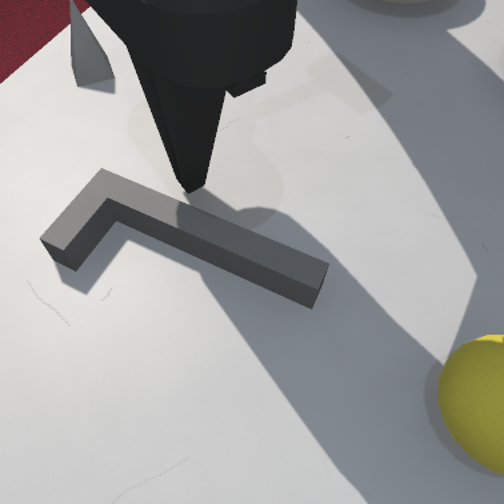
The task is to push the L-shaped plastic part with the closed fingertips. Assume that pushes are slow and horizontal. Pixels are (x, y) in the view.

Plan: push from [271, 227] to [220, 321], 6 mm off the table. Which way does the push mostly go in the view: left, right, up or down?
down

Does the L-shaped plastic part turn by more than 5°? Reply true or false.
true
